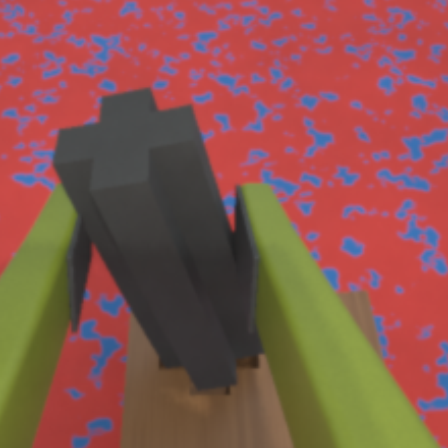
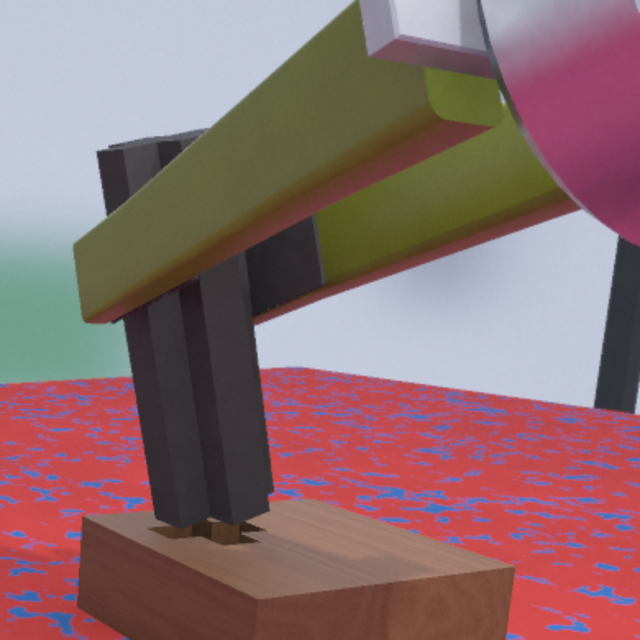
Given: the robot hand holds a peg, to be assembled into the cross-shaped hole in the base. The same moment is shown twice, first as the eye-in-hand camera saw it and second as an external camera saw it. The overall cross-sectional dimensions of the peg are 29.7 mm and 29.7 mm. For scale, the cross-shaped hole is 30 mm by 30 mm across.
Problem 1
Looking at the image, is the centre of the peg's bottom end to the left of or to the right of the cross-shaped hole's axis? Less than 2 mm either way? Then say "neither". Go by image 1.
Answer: neither
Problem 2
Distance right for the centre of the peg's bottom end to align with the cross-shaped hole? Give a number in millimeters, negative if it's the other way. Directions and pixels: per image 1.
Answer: -1.5
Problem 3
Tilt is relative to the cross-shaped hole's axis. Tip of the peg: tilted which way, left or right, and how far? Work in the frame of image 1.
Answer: 15° to the right
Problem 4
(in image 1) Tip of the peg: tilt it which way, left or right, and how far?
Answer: 15° to the left
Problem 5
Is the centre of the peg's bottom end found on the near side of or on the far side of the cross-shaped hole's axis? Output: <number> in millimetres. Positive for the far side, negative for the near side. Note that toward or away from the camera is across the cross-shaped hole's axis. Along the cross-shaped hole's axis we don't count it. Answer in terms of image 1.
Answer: -0.6
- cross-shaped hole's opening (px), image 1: (209, 353)
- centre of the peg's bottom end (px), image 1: (214, 346)
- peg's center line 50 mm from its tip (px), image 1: (172, 252)
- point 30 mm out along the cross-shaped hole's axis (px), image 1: (214, 303)
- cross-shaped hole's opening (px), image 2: (207, 529)
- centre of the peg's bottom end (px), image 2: (215, 505)
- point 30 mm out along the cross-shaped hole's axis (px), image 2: (216, 413)
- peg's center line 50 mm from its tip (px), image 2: (188, 313)
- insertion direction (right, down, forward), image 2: [-0.06, 0.98, 0.20]
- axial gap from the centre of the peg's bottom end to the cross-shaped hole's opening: 6.4 mm
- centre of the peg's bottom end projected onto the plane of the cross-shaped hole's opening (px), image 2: (213, 529)
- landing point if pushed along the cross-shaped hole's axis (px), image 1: (213, 355)
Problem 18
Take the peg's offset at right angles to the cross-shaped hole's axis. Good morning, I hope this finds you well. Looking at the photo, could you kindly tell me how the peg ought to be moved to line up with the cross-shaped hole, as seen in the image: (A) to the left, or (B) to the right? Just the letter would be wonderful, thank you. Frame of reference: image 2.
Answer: A
